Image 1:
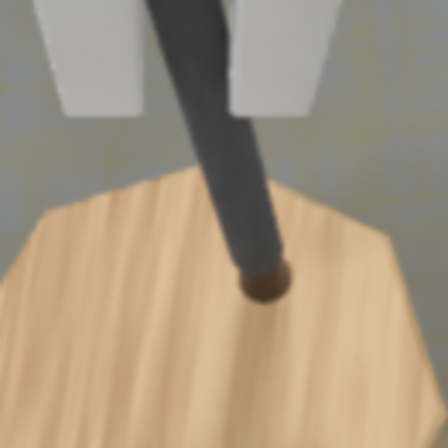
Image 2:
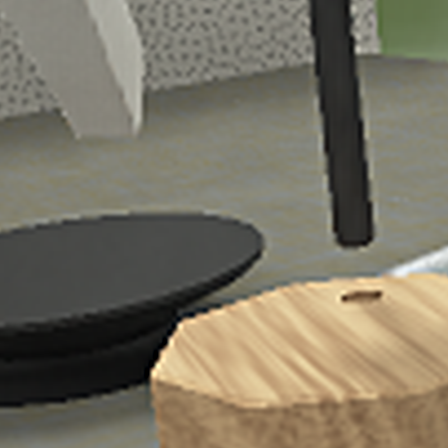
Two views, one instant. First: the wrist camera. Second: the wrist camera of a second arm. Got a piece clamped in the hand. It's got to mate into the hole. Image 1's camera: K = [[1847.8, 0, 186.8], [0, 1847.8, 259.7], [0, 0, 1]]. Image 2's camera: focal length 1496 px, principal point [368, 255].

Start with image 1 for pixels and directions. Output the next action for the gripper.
It's lined up and straight, so guide it straight in.
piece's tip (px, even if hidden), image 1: [256, 251]
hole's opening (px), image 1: [265, 277]
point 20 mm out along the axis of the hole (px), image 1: [248, 220]
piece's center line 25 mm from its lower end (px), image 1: [233, 173]
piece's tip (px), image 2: [355, 244]
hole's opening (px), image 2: [361, 296]
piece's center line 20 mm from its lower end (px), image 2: [342, 128]
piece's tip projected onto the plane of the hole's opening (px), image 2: [361, 296]
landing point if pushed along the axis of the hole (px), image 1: [264, 277]
